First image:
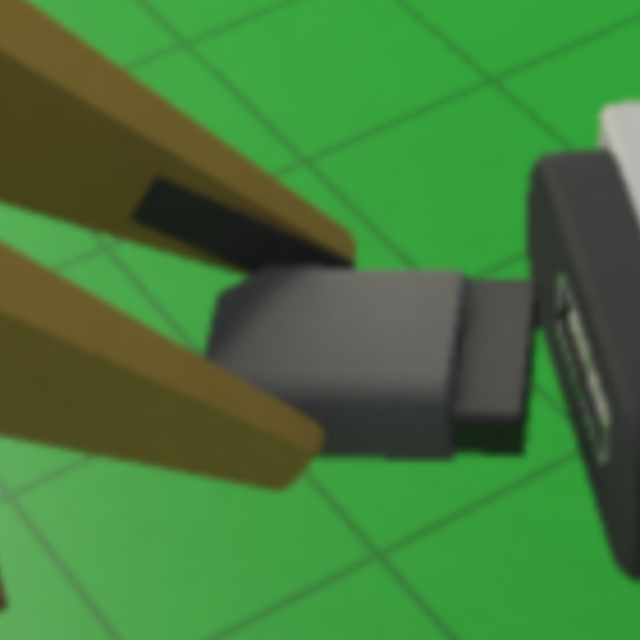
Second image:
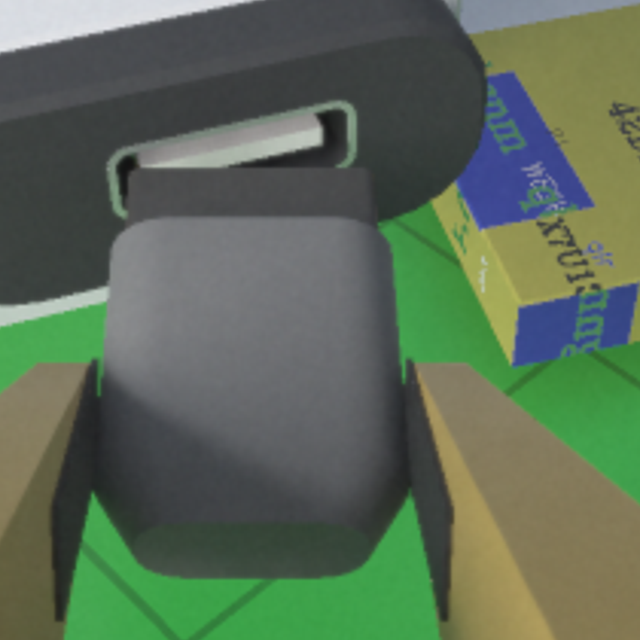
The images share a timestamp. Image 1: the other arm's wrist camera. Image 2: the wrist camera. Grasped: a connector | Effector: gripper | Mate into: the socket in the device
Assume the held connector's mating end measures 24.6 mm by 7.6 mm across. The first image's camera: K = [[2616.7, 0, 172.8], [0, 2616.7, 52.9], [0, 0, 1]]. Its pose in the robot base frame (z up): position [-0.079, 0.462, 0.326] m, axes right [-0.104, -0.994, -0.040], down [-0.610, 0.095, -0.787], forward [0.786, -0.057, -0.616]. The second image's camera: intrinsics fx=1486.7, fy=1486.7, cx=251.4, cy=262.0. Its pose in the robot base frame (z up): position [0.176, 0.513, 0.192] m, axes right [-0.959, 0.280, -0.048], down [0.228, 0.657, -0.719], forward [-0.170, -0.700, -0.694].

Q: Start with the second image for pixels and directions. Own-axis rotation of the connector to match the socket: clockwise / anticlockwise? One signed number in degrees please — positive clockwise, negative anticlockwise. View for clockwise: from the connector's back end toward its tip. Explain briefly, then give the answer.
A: Across its tip, its midline runs from (130, 192) to (373, 192)
Matched to the socket, that would run from (130, 194) to (373, 189)
So it's rolled about 2° clockwise
Answer: -2

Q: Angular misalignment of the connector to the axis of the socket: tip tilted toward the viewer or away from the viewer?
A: toward

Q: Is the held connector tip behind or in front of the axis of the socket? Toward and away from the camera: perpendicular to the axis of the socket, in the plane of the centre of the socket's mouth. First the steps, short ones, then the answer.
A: The second image: tip at (251, 192), socket at (234, 160)
The first image: tip at (530, 366), socket at (581, 367)
Let g be the gap along the axis, d the offset away from the second image's camera, and s the offset to the right in the second image
s ≈ 0.3 mm
In the second image it looks 3.6 mm out along the axis: 0.67 g + 0.75 d = 3.6
In the first image it looks 6.2 mm out along the axis: 0.98 g + 0.1 d - 0.17 s = 6.2
Solving: g = 6.5 mm, d = -1.0 mm
Answer: in front

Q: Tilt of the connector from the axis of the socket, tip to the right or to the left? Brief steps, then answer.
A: Tip at (251, 192)
30 mm back along its center line: (251, 443)
If it were straight, that would be at (348, 407)
The difference has a component of 103.7 px to the left
At about 11.43 px/mm, that's 103.7 / 11.43 = 9.1 mm
Its back end leans asin(9.1 / 30) = 18° that way, so its tip points to the right
Answer: right

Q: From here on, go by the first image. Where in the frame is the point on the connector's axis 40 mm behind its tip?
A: (217, 358)

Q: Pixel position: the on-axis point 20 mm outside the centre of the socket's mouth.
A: (423, 383)

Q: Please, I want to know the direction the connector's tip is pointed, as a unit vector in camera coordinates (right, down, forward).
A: [0.97, 0.00, -0.24]

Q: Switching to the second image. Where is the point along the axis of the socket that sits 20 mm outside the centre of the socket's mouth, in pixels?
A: (292, 288)

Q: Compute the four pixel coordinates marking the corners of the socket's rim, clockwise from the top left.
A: (113, 156), (348, 105), (348, 163), (122, 215)

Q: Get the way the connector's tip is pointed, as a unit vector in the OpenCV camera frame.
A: [0.00, -0.77, 0.64]

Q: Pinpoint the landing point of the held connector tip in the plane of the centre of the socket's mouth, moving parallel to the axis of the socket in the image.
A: (234, 153)

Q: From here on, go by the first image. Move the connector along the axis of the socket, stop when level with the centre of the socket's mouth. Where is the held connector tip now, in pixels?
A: (582, 361)
